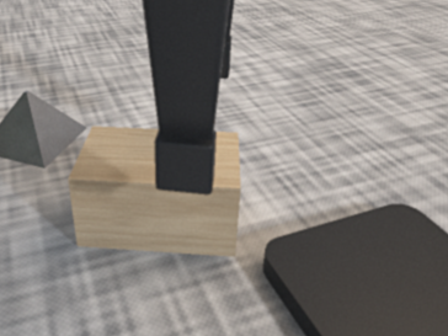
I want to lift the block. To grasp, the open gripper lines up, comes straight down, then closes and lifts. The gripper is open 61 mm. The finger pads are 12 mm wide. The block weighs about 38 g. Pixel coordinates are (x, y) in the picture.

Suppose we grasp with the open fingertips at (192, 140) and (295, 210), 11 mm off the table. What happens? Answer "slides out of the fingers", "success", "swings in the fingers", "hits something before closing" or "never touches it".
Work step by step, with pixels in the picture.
Way in: clear.
The fingers overlap it by 20 mm from their tips.
They meet a corner or a slope.
That's too steep for friction to hold.
Answer: slides out of the fingers
